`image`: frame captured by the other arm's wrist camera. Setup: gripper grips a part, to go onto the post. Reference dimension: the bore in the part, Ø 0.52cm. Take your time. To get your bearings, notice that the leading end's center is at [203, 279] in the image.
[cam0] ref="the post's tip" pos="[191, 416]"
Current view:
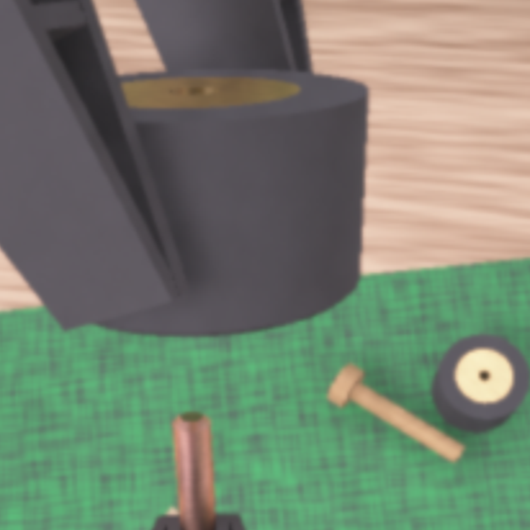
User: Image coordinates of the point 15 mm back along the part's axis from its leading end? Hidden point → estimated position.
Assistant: [197, 147]
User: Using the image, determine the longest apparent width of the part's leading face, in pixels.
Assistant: 315
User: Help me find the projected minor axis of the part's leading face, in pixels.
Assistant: 105
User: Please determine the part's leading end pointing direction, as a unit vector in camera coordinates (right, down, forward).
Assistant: [0.02, 0.86, 0.51]
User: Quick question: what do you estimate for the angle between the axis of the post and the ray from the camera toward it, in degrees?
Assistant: 62
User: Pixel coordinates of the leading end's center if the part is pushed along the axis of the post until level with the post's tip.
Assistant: [210, 413]
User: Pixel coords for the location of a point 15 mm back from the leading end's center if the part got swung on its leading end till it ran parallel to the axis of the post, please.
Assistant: [197, 147]
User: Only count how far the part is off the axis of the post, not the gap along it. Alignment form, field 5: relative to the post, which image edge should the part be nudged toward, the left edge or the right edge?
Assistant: Left edge
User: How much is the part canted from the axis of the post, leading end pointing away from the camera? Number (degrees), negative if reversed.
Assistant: 0
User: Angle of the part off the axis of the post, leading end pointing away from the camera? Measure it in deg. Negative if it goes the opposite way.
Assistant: 0
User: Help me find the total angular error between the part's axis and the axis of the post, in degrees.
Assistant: 0
